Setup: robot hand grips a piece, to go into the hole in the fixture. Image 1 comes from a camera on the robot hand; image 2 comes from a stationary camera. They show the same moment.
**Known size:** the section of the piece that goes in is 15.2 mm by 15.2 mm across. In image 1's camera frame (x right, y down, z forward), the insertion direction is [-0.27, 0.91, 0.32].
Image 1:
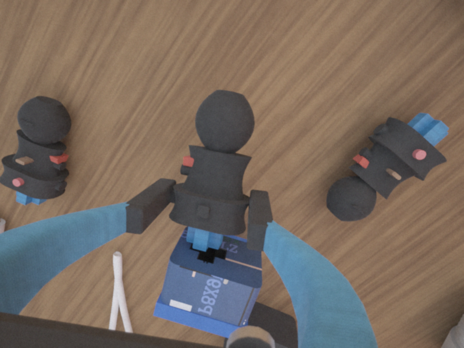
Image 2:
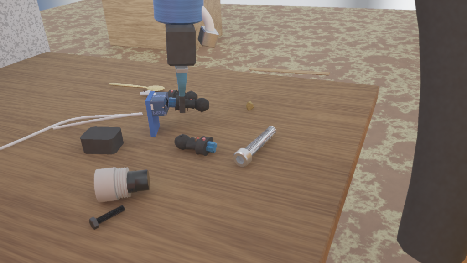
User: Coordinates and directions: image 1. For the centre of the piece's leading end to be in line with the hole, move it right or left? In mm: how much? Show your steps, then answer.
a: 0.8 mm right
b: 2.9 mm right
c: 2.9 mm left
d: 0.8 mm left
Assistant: Leading end at (204, 242), hole at (208, 249)
Gap along the axis ≈ 2.2 mm
Pushed straight in, it lands at (202, 246)
Its miss has a component of 6.4 px left
Scale that way ≈ 2.19 px/mm
Offset = 6.4 / 2.19 = 2.9 mm
=> b
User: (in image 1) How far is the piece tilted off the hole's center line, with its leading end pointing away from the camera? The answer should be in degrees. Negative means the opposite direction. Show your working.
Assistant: If it were straight, the piece would be seen about 53° from end-on
It's seen about 64° from end-on
Its rear end leans 64 - 53 = 11° away from the camera, so its leading end points towards the camera
=> -11
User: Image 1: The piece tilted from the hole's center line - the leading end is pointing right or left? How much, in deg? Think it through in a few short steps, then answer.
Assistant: Leading end at (204, 242)
50 mm back along its center line: (223, 133)
If it were straight, that would be at (234, 138)
The difference has a component of 12.8 px left
At about 2.47 px/mm, that's 12.8 / 2.47 = 5.2 mm
Its rear end leans asin(5.2 / 50) = 6° that way, so its leading end points right
=> Right, 6°
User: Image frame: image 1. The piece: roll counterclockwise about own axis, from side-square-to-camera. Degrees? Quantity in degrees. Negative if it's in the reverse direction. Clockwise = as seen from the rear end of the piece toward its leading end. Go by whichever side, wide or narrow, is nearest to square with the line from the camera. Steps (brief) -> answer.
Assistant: Across its leading end, its midline runs from (189, 238) to (219, 246)
Square to the camera, that would run from (188, 240) to (219, 245)
So it's rolled about 12° clockwise
=> -12
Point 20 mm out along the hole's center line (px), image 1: (220, 212)
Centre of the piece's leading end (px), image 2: (169, 102)
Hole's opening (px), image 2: (167, 102)
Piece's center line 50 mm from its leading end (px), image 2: (199, 104)
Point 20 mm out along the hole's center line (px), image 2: (179, 102)
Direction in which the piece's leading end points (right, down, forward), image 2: [-0.99, -0.07, -0.14]
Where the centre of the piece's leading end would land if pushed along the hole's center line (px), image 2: (167, 102)
